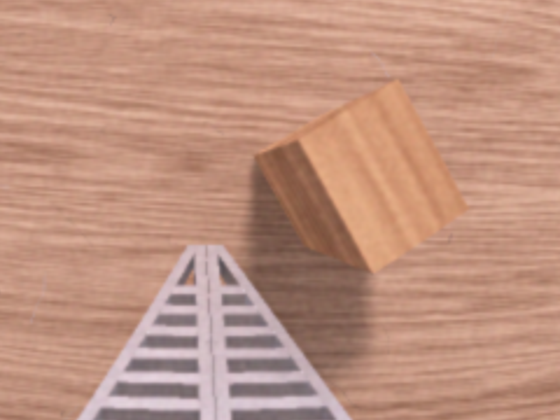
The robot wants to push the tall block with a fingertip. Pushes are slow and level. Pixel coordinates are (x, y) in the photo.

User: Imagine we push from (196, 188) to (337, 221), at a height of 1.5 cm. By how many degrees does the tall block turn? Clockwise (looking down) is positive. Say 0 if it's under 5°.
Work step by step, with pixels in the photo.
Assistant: In the photo, it goes mostly right.
The center of mass is at (343, 178). Projected to the push's height, it's at (327, 179).
The push's line passes below the center of mass.
Pushing right, below the center of mass, turns it counterclockwise.
Answer: -36
